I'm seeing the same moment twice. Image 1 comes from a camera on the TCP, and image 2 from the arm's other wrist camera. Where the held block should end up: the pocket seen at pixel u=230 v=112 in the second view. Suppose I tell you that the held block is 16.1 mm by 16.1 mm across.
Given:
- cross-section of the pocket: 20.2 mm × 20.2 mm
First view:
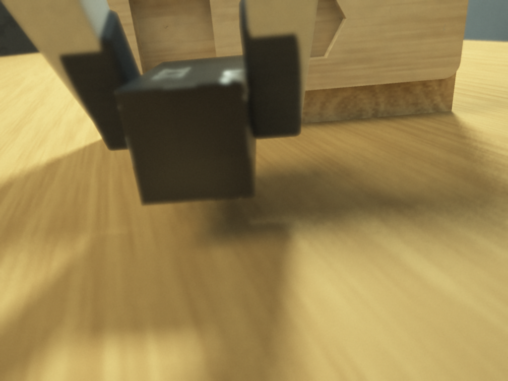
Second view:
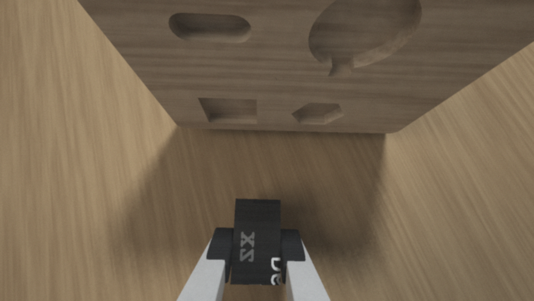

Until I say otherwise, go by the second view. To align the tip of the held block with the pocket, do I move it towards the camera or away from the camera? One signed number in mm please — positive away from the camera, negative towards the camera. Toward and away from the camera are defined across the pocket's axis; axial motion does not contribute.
-10.6
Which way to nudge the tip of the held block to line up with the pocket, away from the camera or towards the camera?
towards
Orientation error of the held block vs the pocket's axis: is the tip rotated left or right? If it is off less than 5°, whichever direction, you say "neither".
neither
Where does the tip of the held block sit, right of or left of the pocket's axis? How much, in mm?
right, 12.1 mm
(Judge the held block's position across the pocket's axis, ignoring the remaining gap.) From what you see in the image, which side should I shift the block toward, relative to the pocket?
The left
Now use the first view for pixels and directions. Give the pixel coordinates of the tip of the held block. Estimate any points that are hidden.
[211, 101]
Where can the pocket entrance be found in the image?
[174, 34]
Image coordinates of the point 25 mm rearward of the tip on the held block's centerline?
[191, 142]
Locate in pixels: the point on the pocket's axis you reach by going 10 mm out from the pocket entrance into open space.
[166, 37]
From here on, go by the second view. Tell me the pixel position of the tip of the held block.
[258, 201]
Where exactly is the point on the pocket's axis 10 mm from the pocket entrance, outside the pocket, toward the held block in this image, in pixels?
[228, 136]
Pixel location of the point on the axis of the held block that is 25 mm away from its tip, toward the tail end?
[255, 272]
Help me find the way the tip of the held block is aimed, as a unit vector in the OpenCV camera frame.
[0.02, -0.96, 0.29]
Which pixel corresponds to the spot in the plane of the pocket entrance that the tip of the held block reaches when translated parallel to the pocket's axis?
[259, 125]
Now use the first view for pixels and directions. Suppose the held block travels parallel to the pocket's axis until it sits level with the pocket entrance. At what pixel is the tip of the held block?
[223, 76]
